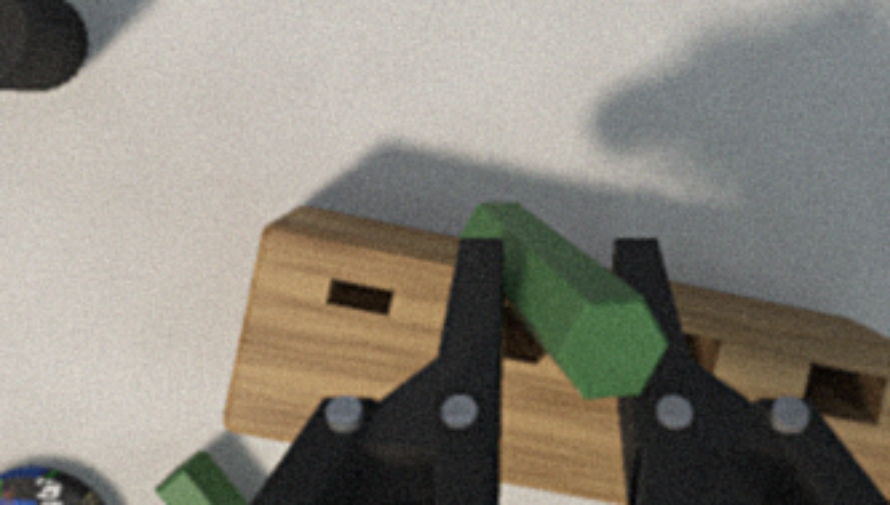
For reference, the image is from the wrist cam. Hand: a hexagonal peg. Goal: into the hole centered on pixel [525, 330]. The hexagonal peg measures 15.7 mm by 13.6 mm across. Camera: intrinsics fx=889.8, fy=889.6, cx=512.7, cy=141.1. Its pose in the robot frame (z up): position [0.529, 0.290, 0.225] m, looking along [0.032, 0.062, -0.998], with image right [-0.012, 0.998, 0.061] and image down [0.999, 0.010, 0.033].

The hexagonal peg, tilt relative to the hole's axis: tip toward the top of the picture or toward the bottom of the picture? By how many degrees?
up, 5°
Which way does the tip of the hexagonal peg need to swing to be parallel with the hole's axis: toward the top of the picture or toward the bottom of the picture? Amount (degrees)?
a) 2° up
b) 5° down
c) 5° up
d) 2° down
b
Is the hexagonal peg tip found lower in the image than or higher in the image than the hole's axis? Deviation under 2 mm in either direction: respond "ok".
higher
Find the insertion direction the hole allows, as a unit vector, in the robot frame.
[0.00, 0.00, -1.00]
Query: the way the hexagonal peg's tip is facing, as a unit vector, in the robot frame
[-0.09, -0.19, -0.98]
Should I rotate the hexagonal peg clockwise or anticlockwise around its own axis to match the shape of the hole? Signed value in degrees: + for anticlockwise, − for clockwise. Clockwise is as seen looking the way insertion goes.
-13
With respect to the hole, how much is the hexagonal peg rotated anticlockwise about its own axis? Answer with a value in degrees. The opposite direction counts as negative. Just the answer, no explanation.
13
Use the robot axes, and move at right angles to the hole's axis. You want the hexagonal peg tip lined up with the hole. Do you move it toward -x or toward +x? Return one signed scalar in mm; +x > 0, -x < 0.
22
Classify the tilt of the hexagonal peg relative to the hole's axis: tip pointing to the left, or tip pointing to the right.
left
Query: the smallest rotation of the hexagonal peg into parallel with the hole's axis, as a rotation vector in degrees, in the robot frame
[11, -5, 0]
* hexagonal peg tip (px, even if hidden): (496, 233)
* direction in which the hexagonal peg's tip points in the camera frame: [-0.25, -0.13, 0.96]
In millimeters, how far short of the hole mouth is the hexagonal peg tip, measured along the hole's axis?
Unclear when looking along the axis: probably 0 to 16 mm. A side view would help.
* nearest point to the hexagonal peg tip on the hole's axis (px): (528, 340)
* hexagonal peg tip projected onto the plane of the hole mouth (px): (494, 228)
